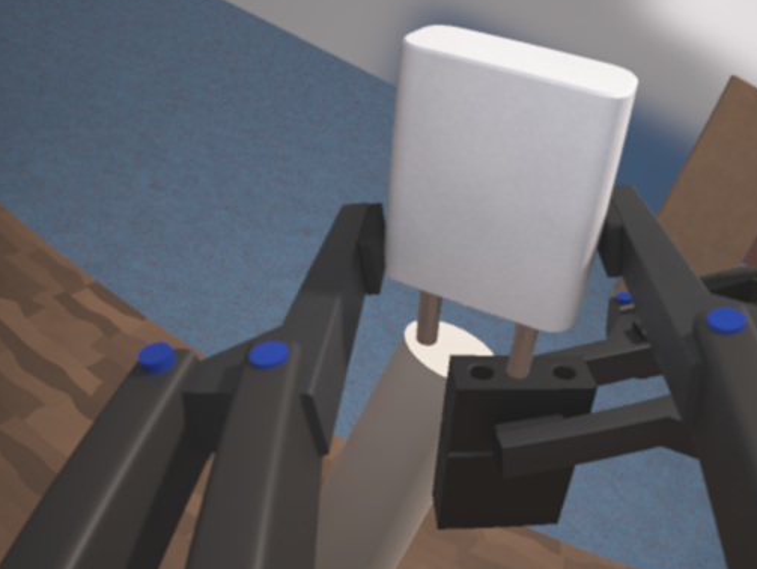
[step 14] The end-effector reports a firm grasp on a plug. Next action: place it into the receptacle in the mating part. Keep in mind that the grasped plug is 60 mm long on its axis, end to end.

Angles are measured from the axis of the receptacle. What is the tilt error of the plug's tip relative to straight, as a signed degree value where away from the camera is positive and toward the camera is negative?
+7°

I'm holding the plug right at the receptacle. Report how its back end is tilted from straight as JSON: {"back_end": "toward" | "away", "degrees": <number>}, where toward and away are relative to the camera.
{"back_end": "toward", "degrees": 7}

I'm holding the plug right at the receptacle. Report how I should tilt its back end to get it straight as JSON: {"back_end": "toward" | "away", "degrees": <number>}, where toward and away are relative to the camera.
{"back_end": "away", "degrees": 7}

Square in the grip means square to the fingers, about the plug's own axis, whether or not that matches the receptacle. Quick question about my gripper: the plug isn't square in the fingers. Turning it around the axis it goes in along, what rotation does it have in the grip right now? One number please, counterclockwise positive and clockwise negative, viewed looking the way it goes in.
-23°

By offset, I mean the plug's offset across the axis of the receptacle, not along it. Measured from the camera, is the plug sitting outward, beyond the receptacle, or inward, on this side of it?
Inward

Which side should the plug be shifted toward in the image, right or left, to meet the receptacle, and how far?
Right, 11 mm

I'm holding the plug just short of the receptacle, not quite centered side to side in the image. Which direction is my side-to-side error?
Leftward.

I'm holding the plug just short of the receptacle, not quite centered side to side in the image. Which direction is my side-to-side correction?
Rightward.

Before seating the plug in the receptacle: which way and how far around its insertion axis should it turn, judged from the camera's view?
counterclockwise 29°

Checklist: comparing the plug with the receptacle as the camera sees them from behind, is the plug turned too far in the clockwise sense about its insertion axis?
Yes

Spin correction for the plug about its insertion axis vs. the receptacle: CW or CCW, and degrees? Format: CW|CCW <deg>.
CCW 29
